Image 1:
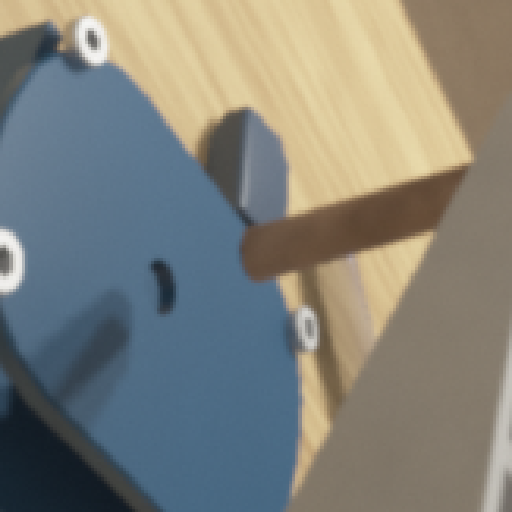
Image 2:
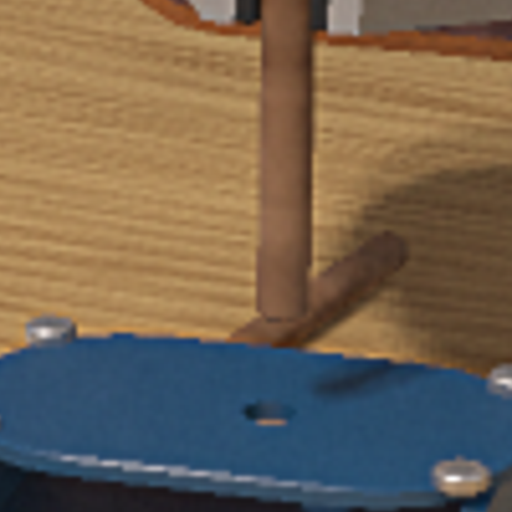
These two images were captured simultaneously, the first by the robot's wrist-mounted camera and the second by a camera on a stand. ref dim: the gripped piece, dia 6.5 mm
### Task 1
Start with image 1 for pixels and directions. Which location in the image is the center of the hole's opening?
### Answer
(161, 286)

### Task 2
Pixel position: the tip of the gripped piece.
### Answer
(250, 256)

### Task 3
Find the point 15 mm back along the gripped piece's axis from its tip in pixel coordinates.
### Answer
(366, 222)

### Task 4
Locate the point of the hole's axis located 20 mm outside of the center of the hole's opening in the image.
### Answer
(312, 242)

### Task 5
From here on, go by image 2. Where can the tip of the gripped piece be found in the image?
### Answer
(283, 313)

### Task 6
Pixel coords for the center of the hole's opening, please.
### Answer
(269, 412)

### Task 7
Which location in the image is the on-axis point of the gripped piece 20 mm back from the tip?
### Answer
(286, 154)

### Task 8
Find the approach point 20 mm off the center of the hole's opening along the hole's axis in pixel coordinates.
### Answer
(272, 255)

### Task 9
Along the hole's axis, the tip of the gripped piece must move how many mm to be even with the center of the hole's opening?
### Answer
12.6 mm

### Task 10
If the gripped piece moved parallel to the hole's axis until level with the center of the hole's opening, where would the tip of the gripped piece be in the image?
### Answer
(281, 411)

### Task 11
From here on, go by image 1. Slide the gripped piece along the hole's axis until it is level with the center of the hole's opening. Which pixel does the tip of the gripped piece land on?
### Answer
(154, 284)

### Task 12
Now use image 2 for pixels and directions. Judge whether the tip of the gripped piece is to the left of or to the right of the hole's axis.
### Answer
right

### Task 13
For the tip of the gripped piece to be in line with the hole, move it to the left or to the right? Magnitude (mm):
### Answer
1.4 mm left
